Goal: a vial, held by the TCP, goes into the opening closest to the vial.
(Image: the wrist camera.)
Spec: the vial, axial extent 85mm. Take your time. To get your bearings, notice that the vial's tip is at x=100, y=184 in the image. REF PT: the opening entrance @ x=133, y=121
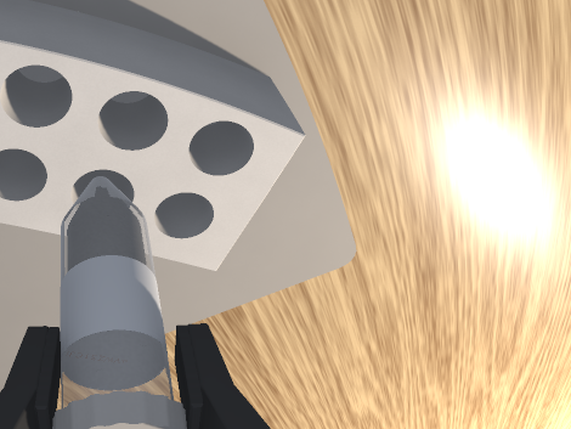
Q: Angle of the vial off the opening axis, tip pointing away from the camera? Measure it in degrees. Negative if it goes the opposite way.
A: -1

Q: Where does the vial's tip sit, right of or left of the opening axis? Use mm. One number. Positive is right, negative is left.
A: -12

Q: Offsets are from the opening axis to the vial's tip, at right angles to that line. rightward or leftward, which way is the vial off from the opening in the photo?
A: leftward

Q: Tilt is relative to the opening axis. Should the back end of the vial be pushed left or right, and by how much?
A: Left, 2°
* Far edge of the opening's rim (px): x=134, y=150
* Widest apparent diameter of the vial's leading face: 20 px
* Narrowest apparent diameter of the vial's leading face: 15 px
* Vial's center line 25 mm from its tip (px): x=104, y=241
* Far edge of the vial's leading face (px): x=101, y=191
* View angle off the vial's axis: 37°
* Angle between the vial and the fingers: 20°
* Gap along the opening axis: 36 mm
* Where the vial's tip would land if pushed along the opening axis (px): x=98, y=125
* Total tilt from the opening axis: 2°
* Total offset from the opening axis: 12 mm
